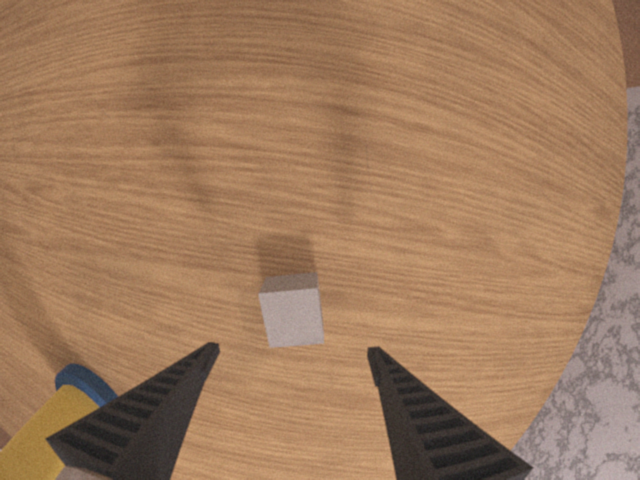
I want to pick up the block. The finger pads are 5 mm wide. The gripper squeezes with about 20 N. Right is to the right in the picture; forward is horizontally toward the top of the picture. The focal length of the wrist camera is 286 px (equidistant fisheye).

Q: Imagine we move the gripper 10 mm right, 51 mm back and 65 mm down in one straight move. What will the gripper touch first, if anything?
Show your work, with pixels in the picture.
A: Path of the gripper's tip: (292, 351) to (315, 357)
Height above the table: 53 mm to -12 mm
After 68 mm, a finger hits the table at (362, 353).
Answer: The table

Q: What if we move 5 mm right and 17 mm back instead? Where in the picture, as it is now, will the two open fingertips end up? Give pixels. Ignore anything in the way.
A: (235, 376) and (374, 378)

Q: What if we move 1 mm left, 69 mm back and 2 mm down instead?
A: (240, 436) and (354, 440)

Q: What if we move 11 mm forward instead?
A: (216, 326) and (368, 329)

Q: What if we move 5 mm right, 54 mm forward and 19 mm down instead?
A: (229, 222) and (376, 223)

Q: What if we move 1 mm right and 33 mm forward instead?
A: (211, 282) and (374, 284)

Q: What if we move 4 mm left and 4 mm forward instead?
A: (210, 338) and (358, 343)

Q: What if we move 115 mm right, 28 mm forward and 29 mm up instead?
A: (509, 315) and (602, 298)

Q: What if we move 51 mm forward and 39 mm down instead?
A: (232, 223) and (360, 224)
